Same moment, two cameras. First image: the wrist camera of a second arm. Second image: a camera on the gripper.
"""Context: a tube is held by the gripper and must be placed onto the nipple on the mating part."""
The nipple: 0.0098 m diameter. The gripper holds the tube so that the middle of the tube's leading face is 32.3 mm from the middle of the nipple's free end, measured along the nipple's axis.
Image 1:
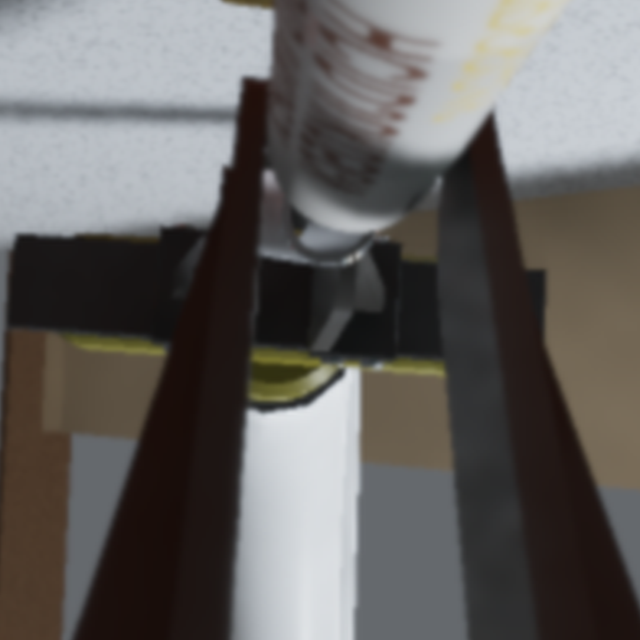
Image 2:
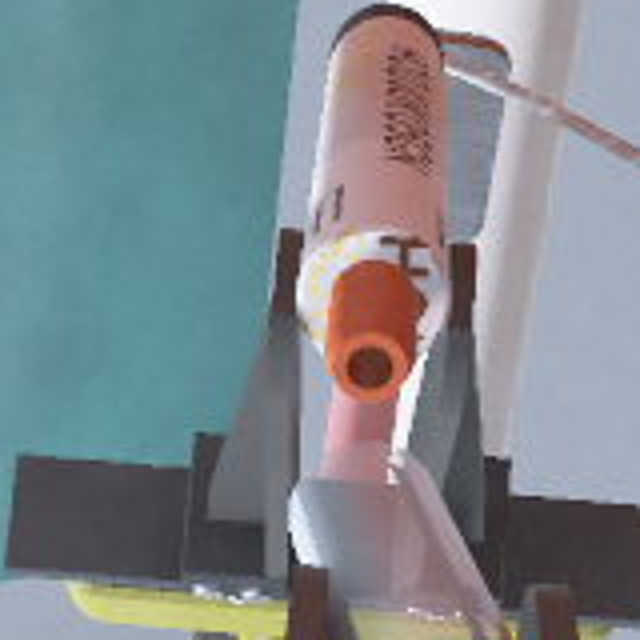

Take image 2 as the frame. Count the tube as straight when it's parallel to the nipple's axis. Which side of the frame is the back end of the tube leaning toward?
Right
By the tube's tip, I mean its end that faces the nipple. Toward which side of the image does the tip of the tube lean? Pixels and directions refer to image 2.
Left
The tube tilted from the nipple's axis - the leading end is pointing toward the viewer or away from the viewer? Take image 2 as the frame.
Away
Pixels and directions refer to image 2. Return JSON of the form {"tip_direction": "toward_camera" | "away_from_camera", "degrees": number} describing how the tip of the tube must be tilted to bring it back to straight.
{"tip_direction": "toward_camera", "degrees": 7}
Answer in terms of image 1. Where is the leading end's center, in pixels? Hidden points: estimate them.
(329, 213)
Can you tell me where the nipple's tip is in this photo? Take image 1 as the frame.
(344, 174)
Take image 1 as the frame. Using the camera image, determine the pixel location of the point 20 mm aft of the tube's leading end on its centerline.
(302, 213)
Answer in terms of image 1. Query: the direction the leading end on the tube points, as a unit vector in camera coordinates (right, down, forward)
[0.12, -0.06, -0.99]
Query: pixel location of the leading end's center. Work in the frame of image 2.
(363, 511)
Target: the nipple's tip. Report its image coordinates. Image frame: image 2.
(370, 367)
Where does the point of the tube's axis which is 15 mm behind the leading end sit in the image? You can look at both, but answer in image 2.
(389, 575)
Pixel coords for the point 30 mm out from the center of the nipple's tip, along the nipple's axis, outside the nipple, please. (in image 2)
(362, 498)
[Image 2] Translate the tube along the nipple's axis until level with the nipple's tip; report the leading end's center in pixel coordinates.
(370, 368)
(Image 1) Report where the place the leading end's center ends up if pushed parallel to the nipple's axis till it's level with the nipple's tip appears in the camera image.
(343, 174)
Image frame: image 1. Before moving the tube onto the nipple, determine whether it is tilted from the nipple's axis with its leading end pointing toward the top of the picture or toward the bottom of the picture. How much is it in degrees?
Down, 7 degrees
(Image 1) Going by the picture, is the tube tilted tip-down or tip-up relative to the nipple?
tip-down
